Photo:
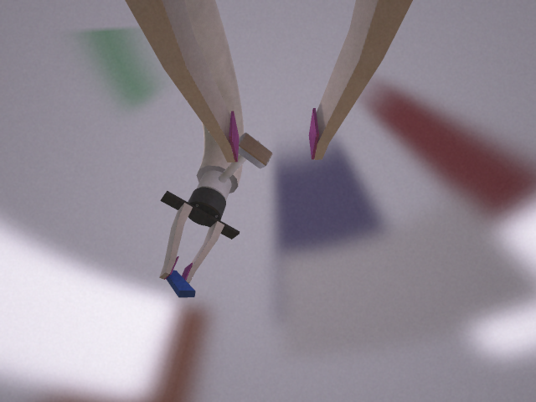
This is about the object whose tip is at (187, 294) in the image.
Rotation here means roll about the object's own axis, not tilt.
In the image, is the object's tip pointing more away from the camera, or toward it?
toward
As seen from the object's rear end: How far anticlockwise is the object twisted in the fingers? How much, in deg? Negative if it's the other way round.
-20.2
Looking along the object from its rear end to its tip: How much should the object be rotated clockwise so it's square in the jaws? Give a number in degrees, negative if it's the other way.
-20.2
